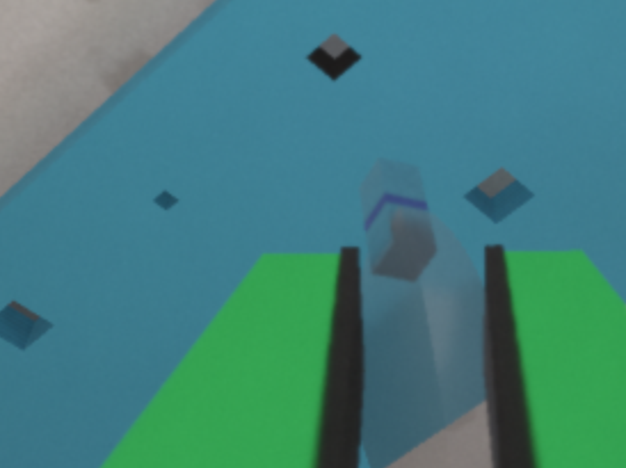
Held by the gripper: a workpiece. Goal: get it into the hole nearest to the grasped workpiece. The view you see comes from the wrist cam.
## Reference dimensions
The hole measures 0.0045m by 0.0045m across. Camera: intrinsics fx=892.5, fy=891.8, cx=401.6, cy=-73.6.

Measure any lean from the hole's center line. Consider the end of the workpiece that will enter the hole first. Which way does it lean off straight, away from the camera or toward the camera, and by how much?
Toward the camera, 8°

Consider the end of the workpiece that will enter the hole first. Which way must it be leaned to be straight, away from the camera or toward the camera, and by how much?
Away from the camera, 8°

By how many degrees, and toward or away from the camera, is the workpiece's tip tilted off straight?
8 degrees, toward the camera.

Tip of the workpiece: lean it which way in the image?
Right

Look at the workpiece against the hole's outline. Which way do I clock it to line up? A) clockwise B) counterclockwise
A

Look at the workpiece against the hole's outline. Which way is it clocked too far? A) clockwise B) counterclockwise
B

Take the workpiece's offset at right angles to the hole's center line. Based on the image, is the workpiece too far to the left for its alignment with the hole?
No

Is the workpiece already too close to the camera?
No

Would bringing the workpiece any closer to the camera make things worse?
No

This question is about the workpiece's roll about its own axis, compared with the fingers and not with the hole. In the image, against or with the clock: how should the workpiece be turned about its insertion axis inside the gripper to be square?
against the clock
